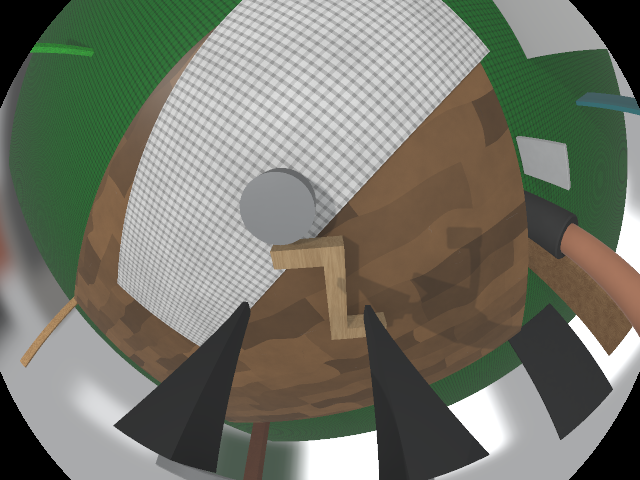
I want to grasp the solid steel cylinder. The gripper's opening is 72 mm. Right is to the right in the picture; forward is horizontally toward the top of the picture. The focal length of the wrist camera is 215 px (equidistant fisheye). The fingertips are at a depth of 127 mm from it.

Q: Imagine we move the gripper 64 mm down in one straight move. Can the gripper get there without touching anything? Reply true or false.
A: true

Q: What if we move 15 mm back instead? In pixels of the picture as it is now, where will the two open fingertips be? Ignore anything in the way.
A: [253, 322] and [361, 325]

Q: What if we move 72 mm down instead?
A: [271, 251] and [351, 253]
